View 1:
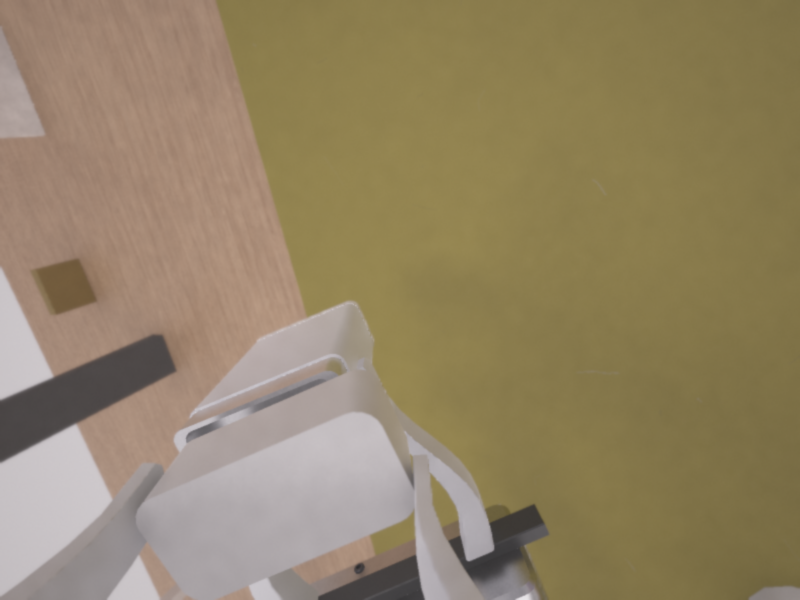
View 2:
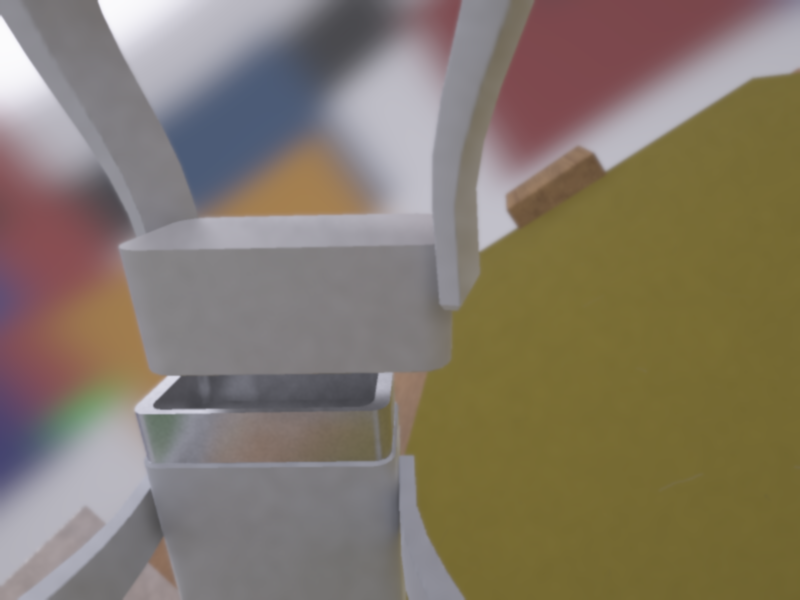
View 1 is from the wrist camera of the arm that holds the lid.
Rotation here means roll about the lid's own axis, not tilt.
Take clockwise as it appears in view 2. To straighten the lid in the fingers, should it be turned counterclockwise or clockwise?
clockwise
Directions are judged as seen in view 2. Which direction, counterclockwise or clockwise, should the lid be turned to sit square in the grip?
clockwise
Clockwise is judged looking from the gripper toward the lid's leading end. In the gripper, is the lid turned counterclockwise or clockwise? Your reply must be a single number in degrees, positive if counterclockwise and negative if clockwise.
22
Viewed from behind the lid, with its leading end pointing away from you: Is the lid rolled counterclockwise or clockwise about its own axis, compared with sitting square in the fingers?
counterclockwise
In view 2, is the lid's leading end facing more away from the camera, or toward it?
away
